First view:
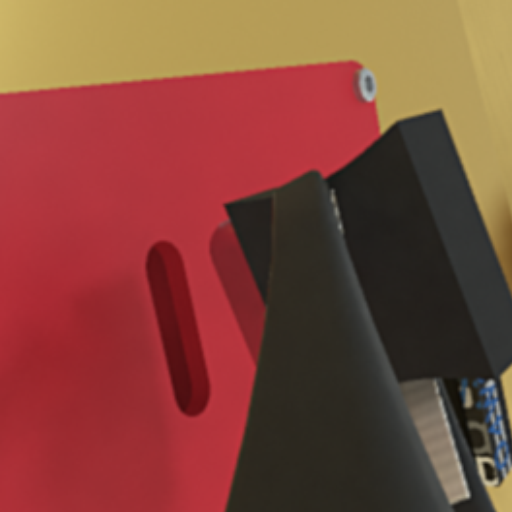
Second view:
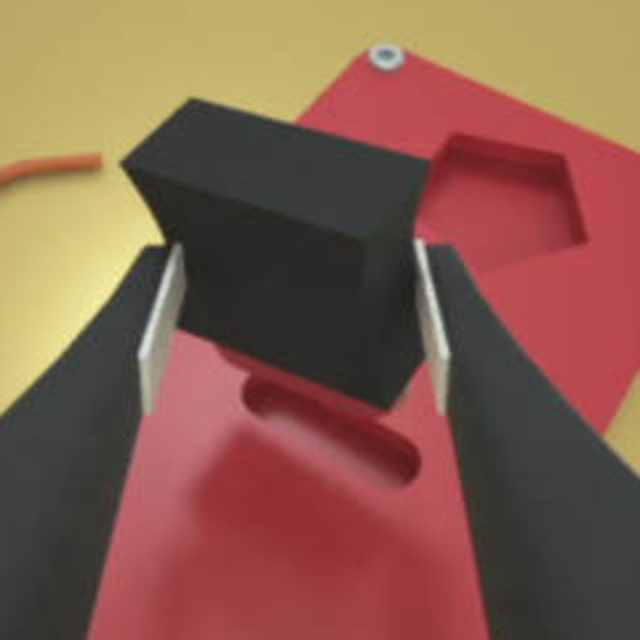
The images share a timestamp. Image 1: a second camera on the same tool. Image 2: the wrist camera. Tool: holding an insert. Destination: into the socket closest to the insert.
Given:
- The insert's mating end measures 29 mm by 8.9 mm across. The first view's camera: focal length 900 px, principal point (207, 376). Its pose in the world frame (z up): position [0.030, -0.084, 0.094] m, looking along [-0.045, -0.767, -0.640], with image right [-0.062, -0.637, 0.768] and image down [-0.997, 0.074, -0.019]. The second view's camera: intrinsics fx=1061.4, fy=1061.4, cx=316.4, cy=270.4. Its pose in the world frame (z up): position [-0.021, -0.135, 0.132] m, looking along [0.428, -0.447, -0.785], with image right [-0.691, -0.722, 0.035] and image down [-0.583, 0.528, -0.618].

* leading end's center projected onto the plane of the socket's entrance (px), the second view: (306, 435)
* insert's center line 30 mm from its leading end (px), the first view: (436, 251)
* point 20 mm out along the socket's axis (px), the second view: (336, 349)
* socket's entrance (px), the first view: (179, 330)

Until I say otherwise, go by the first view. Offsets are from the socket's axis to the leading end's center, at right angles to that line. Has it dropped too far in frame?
No

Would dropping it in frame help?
Yes

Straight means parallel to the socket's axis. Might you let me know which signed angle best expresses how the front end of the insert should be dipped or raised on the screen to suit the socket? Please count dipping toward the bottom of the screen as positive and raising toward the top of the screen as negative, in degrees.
-12°

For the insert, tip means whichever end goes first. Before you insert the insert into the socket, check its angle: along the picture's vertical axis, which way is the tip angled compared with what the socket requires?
Down
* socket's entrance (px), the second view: (329, 425)
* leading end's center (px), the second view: (310, 368)
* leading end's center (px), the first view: (254, 317)
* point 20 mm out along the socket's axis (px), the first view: (280, 323)
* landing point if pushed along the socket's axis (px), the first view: (164, 324)

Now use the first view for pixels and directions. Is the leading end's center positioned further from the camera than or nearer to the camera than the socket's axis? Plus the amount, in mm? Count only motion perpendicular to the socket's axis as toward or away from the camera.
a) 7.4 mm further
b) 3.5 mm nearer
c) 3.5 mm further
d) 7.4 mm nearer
b

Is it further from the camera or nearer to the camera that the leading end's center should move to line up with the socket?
further

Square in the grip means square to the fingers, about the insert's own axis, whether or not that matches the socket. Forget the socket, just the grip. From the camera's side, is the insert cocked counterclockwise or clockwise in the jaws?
clockwise
